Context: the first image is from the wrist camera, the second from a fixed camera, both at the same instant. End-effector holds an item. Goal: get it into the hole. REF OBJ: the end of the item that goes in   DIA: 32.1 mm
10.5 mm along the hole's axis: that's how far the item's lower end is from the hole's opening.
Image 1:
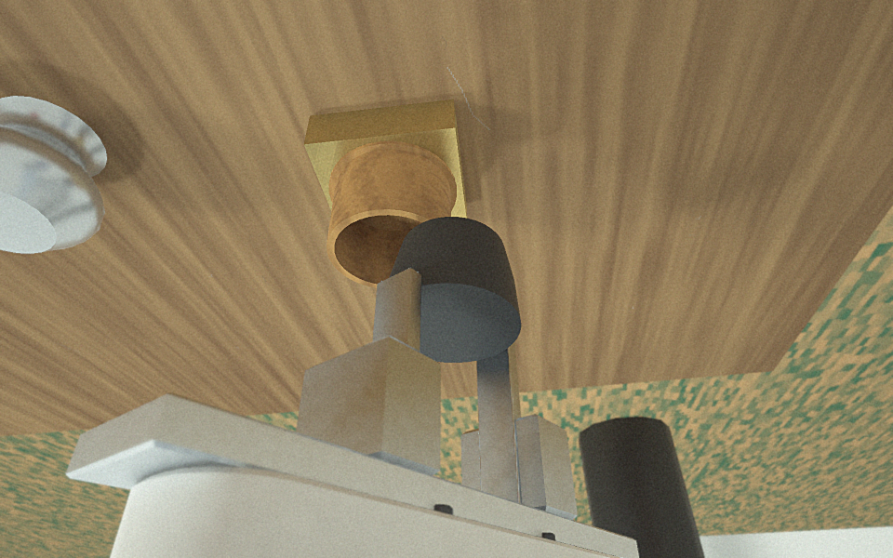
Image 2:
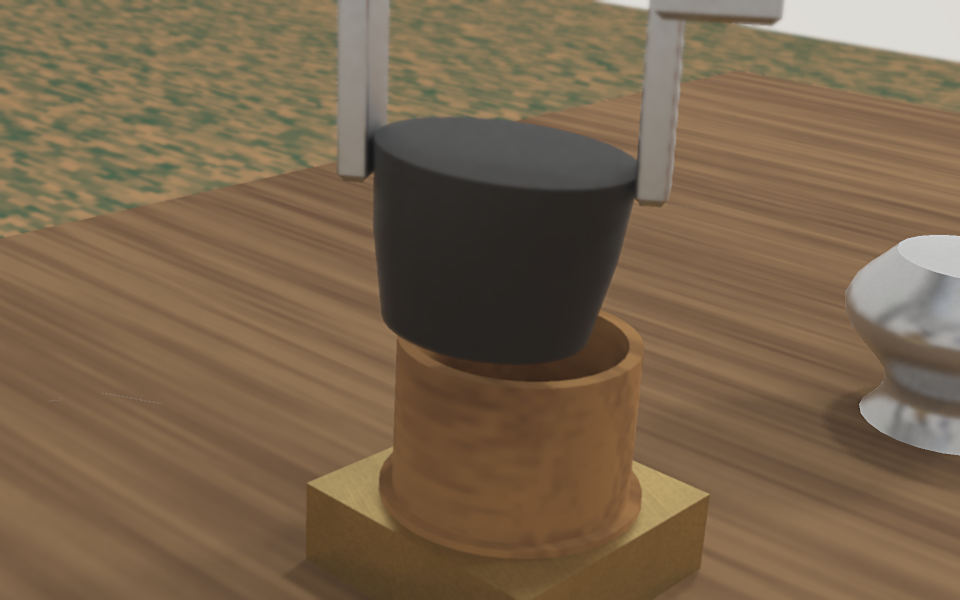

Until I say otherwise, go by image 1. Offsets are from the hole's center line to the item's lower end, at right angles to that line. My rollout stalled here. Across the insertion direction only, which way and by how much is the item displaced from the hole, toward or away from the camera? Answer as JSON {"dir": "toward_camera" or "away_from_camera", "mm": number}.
{"dir": "toward_camera", "mm": 13}
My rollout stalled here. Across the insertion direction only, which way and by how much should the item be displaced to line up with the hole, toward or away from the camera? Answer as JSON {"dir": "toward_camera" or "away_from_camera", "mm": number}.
{"dir": "away_from_camera", "mm": 13}
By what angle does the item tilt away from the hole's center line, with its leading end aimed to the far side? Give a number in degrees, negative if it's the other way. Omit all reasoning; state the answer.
2
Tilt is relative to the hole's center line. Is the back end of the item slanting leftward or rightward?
It slants leftward.
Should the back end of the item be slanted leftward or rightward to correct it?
It should be slanted rightward.
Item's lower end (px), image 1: (453, 253)
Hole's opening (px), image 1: (390, 253)
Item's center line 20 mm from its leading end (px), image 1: (450, 315)
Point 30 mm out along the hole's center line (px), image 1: (385, 341)
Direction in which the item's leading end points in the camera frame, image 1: [0.04, -0.78, 0.62]
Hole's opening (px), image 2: (520, 336)
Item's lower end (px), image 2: (485, 322)
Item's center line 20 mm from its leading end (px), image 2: (504, 177)
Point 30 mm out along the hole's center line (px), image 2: (534, 141)
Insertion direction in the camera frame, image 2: [-0.05, 0.93, 0.36]
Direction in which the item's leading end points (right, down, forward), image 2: [-0.12, 0.93, 0.35]
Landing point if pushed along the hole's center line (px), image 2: (481, 394)
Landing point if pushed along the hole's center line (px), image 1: (451, 224)
